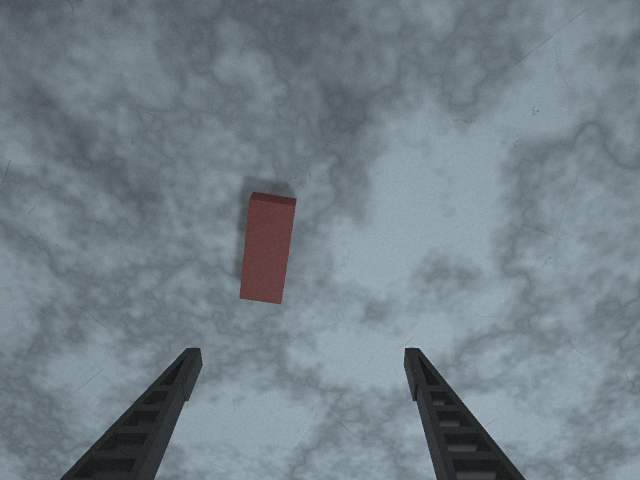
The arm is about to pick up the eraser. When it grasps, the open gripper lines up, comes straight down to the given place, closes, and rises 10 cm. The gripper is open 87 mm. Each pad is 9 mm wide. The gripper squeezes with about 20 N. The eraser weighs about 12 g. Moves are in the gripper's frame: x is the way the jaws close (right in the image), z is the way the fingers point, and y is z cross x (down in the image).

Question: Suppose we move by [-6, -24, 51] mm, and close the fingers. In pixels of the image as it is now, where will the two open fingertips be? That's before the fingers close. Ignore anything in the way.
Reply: [210, 255] and [377, 255]

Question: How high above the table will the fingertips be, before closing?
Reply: 9 mm

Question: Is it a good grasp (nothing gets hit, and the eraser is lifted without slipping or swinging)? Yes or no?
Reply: Yes

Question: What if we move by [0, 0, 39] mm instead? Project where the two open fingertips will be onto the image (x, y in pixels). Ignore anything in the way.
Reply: [222, 307] and [390, 307]
